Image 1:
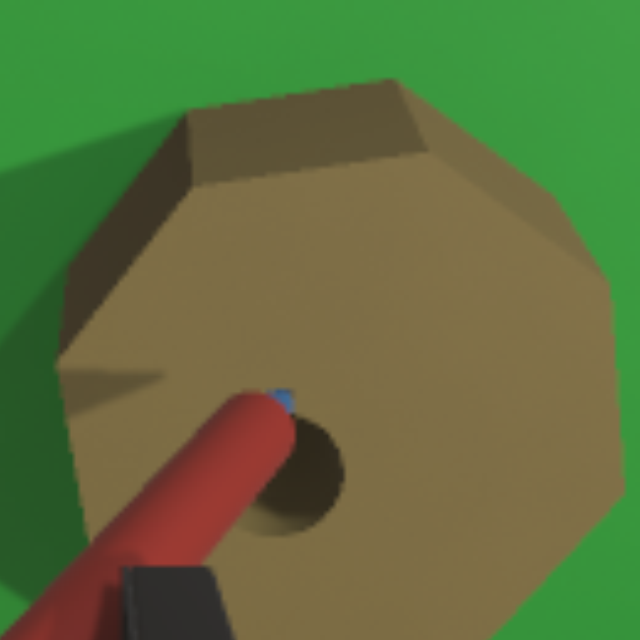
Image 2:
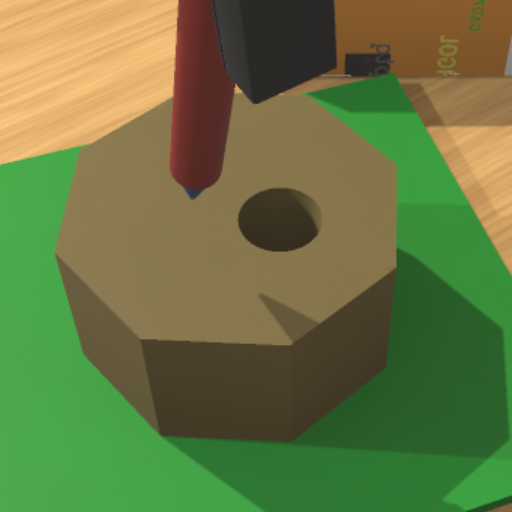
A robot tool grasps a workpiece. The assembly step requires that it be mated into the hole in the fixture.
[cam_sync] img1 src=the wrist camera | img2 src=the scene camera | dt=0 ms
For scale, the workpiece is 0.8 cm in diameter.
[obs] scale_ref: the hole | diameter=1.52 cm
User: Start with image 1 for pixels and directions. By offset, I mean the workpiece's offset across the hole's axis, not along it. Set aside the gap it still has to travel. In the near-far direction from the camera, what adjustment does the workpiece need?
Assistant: Move it farther from the camera.
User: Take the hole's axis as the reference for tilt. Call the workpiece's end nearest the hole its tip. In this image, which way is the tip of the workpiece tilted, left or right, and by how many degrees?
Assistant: Right, 18.6 degrees
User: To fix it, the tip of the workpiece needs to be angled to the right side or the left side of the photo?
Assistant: It needs to be angled to the left side.
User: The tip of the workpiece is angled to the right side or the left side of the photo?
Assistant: It is angled to the right side.
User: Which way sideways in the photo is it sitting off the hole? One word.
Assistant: right
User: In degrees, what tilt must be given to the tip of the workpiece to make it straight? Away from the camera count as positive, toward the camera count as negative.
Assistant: -6.4°
